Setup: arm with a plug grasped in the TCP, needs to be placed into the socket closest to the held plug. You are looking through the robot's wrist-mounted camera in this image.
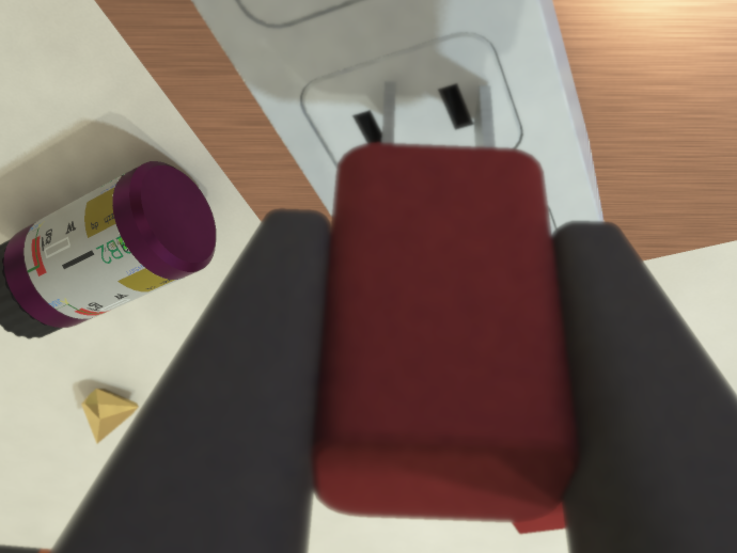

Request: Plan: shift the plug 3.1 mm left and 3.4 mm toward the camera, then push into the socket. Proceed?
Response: No. That move goes the wrong way. Turn the plug 24 deg counterclockwise, as seen from its rear end. Shift the plug 3.1 mm left and 3.4 mm away from the camera. Then guide it straight in.
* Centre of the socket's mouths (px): (413, 120)
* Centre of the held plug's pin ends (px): (435, 100)
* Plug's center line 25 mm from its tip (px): (437, 235)
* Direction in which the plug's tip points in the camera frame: [0.03, -0.80, 0.60]
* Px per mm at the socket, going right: 7.1
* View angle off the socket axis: 40 deg
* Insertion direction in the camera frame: [0.03, -0.80, 0.60]
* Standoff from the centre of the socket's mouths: 0.1 mm
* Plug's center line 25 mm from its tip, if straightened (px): (437, 235)
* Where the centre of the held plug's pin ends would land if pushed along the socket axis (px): (435, 100)
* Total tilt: 0 deg
